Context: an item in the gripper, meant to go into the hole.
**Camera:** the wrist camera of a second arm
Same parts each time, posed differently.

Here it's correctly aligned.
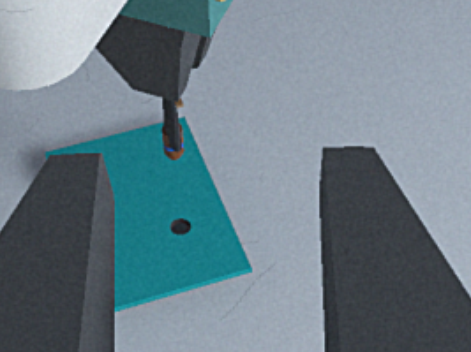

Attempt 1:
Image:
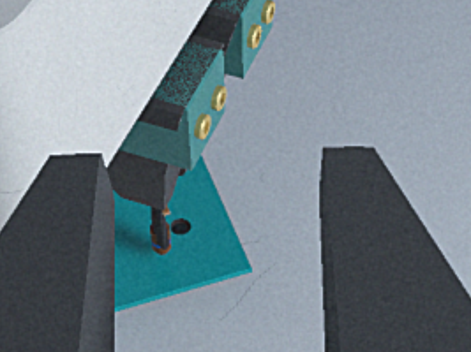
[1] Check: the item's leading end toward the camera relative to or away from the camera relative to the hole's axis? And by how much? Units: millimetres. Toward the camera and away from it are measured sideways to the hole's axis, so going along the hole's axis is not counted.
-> 8.9 mm toward

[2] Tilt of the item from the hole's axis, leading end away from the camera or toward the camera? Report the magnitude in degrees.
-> 0.0°

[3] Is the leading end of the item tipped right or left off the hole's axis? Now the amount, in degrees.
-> 0.0°

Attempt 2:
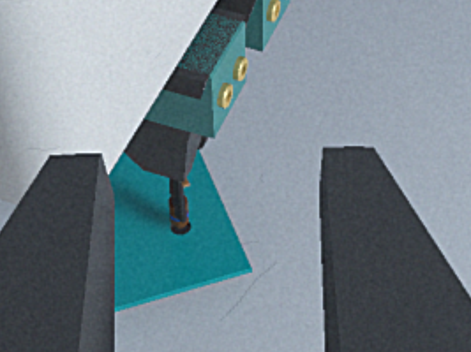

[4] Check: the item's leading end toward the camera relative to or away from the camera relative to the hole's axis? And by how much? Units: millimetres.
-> 0.2 mm toward

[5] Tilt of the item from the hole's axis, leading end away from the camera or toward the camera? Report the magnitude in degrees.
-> 0.1° toward

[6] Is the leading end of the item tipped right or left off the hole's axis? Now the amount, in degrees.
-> 0.0°

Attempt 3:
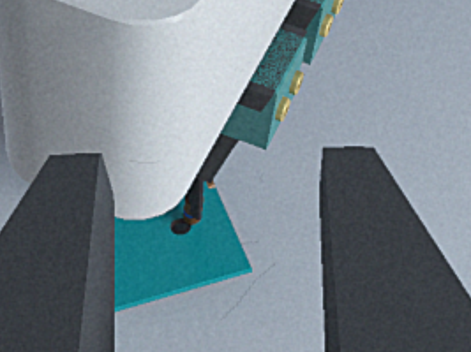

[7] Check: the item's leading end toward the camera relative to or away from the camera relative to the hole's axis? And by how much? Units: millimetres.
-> 1.2 mm away

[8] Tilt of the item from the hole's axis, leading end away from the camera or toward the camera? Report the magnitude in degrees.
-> 2.4° away

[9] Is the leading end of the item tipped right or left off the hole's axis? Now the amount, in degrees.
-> 6.7° left
